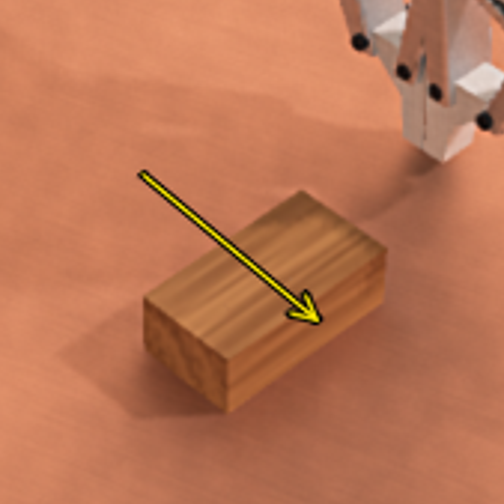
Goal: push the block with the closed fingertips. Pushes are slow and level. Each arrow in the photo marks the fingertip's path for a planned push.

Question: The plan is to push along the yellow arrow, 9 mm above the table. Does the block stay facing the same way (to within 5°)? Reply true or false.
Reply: false
